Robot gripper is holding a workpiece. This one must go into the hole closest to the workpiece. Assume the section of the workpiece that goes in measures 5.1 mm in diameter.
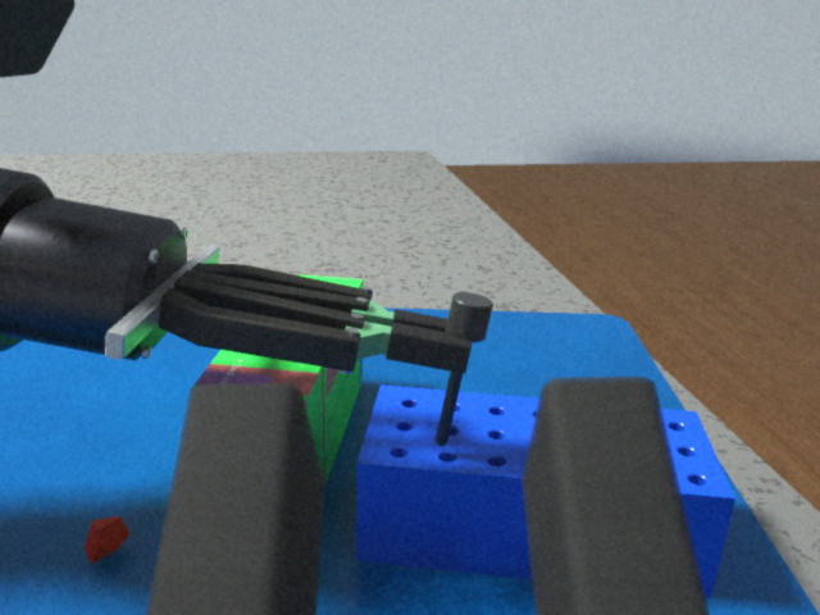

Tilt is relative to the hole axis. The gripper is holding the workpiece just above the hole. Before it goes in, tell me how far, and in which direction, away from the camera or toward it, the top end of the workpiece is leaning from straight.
4 degrees, away from the camera
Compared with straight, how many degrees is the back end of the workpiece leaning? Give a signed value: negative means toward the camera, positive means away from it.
+4°
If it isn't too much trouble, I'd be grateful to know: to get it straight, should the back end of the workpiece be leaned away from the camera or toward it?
Toward
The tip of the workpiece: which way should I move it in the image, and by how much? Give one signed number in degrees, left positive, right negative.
-8°
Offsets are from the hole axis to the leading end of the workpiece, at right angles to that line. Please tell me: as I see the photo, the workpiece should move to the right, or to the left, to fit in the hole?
To the right
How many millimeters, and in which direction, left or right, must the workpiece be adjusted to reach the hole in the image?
3 mm, right
